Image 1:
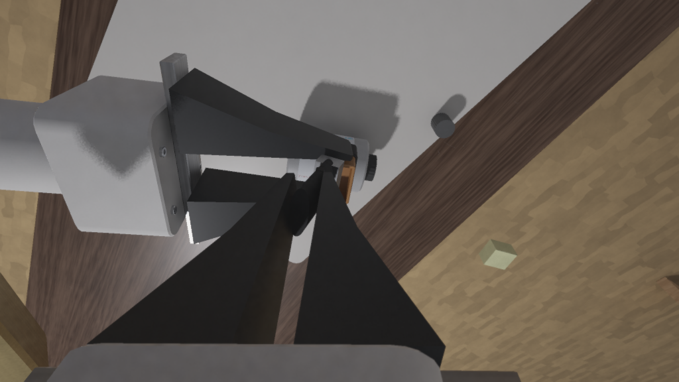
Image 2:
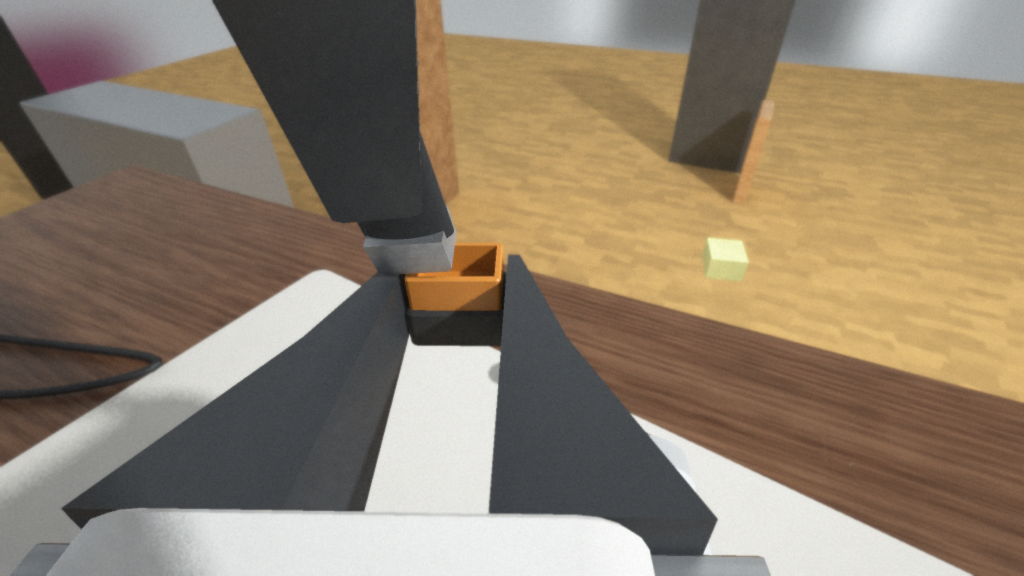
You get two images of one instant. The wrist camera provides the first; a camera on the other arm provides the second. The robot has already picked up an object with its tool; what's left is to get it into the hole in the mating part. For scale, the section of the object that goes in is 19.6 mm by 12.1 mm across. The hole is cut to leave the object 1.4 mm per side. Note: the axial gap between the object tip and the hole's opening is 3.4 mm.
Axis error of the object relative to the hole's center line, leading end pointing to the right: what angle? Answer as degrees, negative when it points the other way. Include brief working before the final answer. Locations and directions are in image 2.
Leading end at (420, 257)
10 mm back along its center line: (409, 232)
If it were straight, that would be at (415, 225)
The difference has a component of 6.9 px to the left
At about 4.02 px/mm, that's 6.9 / 4.02 = 1.7 mm
Its back end leans asin(1.7 / 10) = 10° that way, so its leading end points to the right
=> 10

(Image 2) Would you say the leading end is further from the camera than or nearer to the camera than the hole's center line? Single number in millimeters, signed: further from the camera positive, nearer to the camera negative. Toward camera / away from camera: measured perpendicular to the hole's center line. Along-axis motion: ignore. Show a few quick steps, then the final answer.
Image 2: leading end at (420, 257), hole at (455, 260)
Image 1: leading end at (331, 173), hole at (335, 184)
Let g be the gap along the axis, d the offset away from image 2's camera, and s the offset to the right in image 2
s ≈ -9.3 mm
In image 2 it looks 1.7 mm out along the axis: 0.82 g + 0.58 d + 0.02 s = 1.7
In image 1 it looks -2.6 mm across the axis (right is positive): 0.99 d + 0.12 s = -2.6
Solving: g = 3.4 mm, d = -1.5 mm
=> -1.5

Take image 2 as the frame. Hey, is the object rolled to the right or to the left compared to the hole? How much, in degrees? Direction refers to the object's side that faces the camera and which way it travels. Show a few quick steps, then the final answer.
Across its leading end, its midline runs from (389, 259) to (451, 255)
Matched to the hole, that would run from (389, 259) to (451, 254)
So it's rolled about 2° to the left
=> Left, 2 deg

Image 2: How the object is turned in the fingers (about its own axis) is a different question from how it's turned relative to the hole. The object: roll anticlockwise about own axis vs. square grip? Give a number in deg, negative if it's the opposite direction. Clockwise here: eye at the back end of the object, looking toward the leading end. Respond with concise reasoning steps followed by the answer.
Across its leading end, its midline runs from (389, 259) to (451, 255)
Square in the fingers, that would run from (389, 264) to (451, 249)
So it's rolled about 13° clockwise
=> -13

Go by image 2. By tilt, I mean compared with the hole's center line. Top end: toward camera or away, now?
toward

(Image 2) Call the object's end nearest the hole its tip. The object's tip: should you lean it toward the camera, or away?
toward
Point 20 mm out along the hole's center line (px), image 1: (334, 206)
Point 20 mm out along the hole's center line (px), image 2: (448, 195)
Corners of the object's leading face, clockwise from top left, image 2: (393, 244), (453, 240), (449, 271), (386, 275)
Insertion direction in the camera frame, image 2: [0.01, 0.78, 0.63]
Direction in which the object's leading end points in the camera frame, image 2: [0.13, 0.57, 0.81]
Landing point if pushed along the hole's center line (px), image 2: (422, 267)
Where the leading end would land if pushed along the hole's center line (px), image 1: (331, 169)
